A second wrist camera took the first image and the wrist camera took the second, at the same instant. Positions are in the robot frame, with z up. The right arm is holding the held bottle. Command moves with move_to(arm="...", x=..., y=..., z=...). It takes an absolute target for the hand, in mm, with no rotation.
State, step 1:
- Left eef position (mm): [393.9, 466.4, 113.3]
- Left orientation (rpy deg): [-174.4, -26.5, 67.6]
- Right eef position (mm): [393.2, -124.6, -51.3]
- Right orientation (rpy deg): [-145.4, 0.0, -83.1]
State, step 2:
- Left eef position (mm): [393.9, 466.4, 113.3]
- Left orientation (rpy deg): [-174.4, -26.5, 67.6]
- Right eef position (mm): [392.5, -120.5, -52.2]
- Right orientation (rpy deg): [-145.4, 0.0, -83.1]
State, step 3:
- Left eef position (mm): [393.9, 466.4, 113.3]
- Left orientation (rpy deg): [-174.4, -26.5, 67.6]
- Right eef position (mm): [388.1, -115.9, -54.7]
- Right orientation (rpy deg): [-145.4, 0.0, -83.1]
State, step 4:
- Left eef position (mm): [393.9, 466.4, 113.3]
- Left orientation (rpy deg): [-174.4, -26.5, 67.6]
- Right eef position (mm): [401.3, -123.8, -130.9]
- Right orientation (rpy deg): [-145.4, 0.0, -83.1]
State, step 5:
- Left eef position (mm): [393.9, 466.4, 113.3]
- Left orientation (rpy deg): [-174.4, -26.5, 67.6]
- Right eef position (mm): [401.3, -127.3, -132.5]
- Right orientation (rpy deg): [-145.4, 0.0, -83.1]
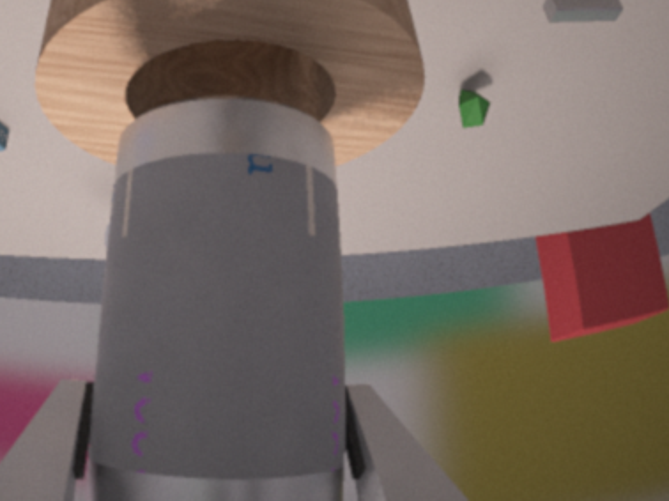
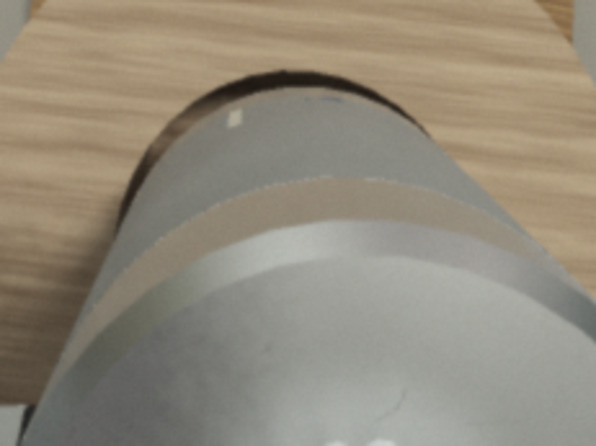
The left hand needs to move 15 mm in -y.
move_to(arm="left", x=393.9, y=451.4, z=113.3)
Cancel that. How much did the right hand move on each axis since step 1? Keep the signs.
[8.1, -2.7, -81.2]
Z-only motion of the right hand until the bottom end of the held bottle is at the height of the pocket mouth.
move_to(arm="right", x=401.3, y=-127.3, z=-145.8)
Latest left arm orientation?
[-174.4, -26.5, 67.6]
